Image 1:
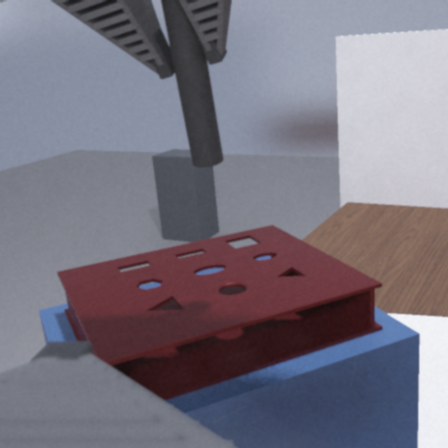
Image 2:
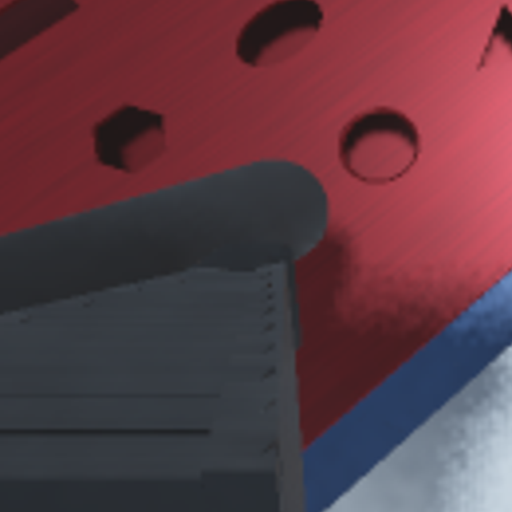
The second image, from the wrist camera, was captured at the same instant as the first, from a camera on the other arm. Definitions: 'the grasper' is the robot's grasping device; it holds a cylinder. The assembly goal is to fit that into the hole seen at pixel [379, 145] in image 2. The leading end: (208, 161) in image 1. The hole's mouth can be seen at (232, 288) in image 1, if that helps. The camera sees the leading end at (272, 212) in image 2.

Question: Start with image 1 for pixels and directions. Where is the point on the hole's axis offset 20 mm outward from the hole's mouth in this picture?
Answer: (228, 250)
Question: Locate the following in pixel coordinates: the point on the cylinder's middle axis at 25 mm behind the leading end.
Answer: (198, 106)
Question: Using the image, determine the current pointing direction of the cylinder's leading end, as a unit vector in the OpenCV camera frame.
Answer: [0.12, 0.88, 0.47]
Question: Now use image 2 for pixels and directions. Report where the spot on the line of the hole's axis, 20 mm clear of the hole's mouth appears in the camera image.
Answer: (358, 134)
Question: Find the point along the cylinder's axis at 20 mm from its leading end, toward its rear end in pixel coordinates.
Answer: (212, 240)
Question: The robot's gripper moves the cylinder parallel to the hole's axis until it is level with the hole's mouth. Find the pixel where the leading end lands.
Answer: (373, 219)
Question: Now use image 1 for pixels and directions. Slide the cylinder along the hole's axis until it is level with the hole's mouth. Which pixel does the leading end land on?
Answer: (222, 301)
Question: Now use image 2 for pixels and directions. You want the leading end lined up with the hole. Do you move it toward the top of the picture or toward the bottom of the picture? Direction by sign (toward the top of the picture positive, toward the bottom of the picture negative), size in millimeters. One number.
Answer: +15.1
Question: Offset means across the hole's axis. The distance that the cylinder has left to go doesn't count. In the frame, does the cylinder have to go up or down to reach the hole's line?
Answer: It has to go up in the frame.
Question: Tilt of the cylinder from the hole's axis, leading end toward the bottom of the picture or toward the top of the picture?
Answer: Up
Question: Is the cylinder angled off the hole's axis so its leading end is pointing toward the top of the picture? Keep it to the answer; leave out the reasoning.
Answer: Yes
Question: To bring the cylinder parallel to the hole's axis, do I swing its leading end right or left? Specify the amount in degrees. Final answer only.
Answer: 1 deg left
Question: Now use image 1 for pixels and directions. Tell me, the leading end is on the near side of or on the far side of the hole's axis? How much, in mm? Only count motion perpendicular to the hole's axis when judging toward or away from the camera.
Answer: 14.0 mm to the near side
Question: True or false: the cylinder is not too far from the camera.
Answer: True
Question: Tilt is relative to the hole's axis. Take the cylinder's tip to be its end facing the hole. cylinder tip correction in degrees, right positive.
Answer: -4
